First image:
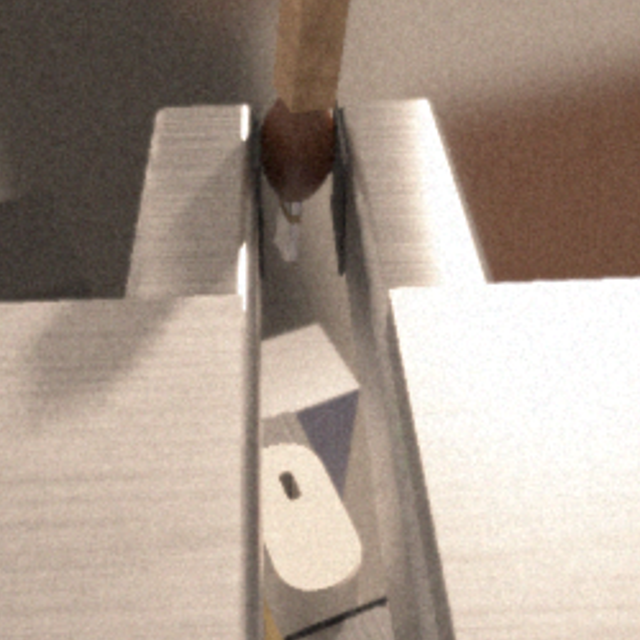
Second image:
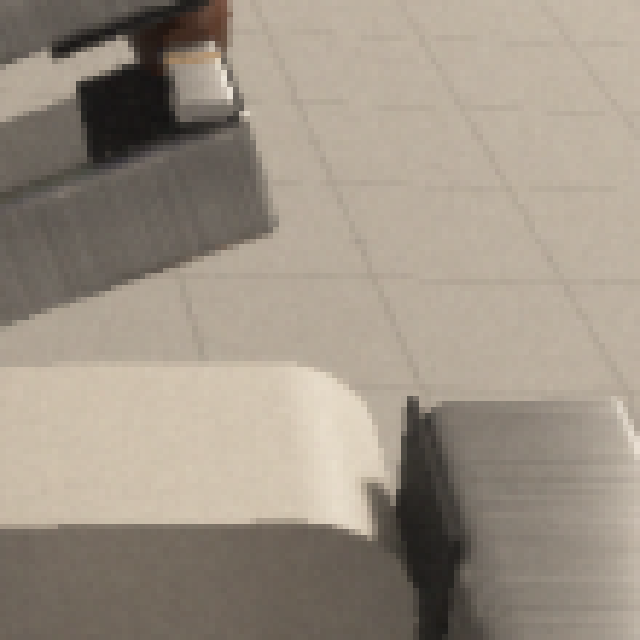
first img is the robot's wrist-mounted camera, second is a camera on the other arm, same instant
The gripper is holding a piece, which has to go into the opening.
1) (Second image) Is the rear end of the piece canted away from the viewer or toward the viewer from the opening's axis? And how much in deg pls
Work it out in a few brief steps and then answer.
Tip at (205, 110)
10 mm back along its center line: (189, 58)
If it were straight, that would be at (198, 68)
The difference has a component of 11.8 px toward the viewer
At about 10.38 px/mm, that's 11.8 / 10.38 = 1.1 mm
Its rear end leans asin(1.1 / 10) = 6° that way, so its tip points away from the viewer
Answer: Toward, 6°

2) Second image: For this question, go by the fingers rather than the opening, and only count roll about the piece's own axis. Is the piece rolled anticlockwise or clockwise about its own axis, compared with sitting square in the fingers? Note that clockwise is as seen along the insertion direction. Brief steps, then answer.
Across its tip, its midline runs from (176, 113) to (234, 108)
Square in the fingers, that would run from (177, 120) to (233, 100)
So it's rolled about 17° anticlockwise
Answer: Anticlockwise

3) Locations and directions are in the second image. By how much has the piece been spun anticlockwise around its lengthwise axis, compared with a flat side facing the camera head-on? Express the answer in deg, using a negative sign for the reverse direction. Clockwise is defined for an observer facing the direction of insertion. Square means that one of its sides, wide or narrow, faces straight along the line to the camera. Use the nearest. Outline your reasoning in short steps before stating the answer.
Across its tip, its midline runs from (176, 113) to (234, 108)
Square to the camera, that would run from (177, 120) to (233, 101)
So it's rolled about 15° anticlockwise
Answer: 15

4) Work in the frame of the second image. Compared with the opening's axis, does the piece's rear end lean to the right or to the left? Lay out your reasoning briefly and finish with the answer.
Tip at (205, 110)
10 mm back along its center line: (189, 58)
If it were straight, that would be at (198, 68)
The difference has a component of 7.9 px to the left
At about 10.82 px/mm, that's 7.9 / 10.82 = 0.7 mm
Its rear end leans asin(0.7 / 10) = 4° that way, so its tip points to the right
Answer: Left

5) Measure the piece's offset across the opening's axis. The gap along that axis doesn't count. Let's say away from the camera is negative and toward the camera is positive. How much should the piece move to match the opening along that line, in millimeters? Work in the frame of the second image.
-1.7 mm

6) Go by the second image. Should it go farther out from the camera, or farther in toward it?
Farther out from the camera, 1.7 mm.

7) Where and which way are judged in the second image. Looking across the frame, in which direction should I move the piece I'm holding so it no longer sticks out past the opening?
To the left.
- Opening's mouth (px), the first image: (289, 485)
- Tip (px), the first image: (285, 250)
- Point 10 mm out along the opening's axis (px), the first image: (287, 449)
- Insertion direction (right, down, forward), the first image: [0.03, 0.83, 0.56]
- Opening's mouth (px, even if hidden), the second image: (225, 455)
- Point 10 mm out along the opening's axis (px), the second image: (215, 378)
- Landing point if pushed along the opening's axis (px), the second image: (253, 428)
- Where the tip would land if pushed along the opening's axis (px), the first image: (296, 474)

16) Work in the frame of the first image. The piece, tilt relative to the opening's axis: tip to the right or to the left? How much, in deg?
Left, 7°

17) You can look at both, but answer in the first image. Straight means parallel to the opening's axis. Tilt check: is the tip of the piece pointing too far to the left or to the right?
left
